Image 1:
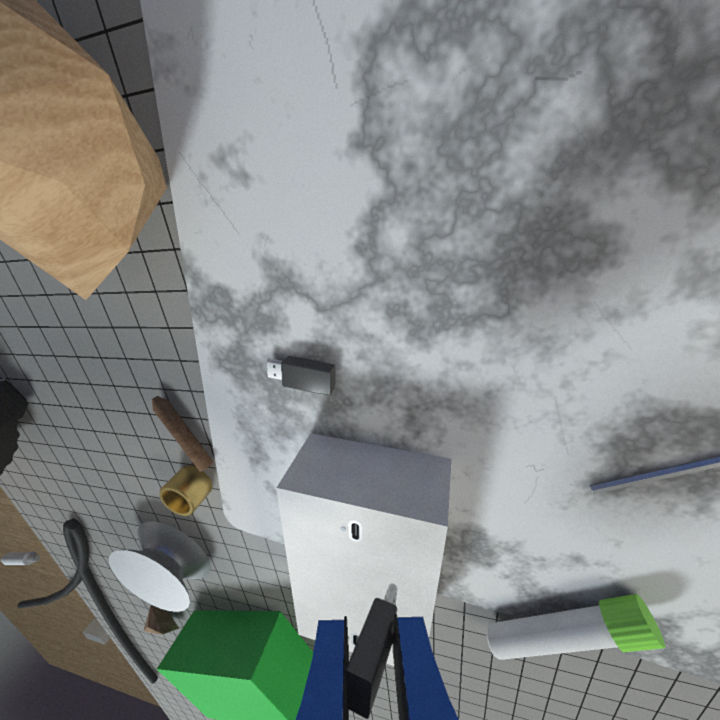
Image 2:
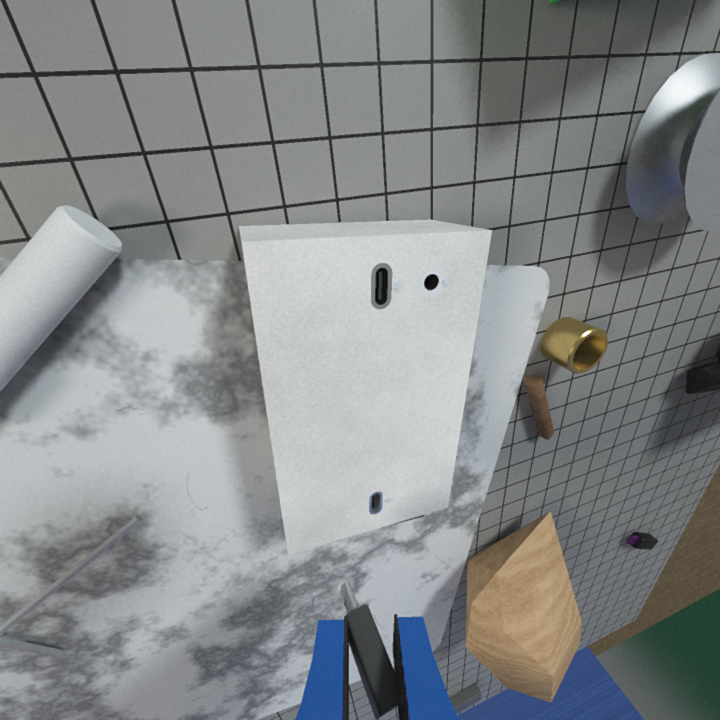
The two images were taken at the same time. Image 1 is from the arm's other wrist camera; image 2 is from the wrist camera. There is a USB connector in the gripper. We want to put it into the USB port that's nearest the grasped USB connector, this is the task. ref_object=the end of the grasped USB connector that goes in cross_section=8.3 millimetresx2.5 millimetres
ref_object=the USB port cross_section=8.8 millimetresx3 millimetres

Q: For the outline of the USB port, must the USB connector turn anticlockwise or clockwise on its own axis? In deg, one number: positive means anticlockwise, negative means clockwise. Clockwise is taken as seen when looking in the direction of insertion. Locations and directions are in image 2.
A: -0.8
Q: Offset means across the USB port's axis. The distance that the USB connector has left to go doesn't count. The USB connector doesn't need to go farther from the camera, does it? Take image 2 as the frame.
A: No, it doesn't.
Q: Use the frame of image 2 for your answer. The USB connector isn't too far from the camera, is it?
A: Yes, it is.
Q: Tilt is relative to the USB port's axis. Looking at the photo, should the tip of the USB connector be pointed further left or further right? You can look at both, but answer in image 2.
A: It should be pointed further right.
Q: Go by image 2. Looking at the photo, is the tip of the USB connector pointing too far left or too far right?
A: It's pointing too far left.
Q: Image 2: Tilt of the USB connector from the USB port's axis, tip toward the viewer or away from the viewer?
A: Toward
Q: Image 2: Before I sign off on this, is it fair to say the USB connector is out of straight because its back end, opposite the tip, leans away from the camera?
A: Yes
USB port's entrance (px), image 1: [355, 531]
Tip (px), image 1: [392, 595]
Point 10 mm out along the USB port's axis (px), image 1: [346, 558]
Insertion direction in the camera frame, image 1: [0.26, -0.44, 0.86]
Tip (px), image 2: [344, 586]
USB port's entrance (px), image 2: [375, 503]
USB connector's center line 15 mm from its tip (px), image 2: [368, 650]
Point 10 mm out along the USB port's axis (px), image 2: [387, 528]
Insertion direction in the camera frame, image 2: [-0.31, -0.43, 0.85]
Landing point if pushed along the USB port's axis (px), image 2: [327, 526]
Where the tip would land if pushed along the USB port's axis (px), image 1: [403, 533]
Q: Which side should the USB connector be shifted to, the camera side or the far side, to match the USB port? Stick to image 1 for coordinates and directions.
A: The far side, 6.8 mm.
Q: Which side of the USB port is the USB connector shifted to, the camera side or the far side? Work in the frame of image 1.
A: The camera side, 6.8 mm.
